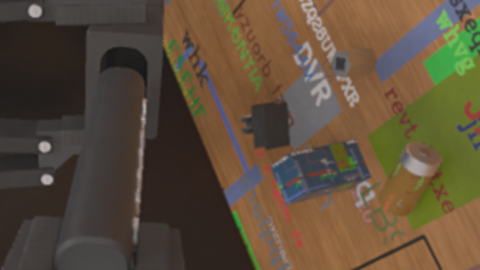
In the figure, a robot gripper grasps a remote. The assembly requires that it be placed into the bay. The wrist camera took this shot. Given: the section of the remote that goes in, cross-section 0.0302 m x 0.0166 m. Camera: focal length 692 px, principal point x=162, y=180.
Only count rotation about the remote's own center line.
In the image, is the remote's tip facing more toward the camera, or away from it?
Away
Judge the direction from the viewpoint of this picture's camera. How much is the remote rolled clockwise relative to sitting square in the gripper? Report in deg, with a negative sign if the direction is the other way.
0
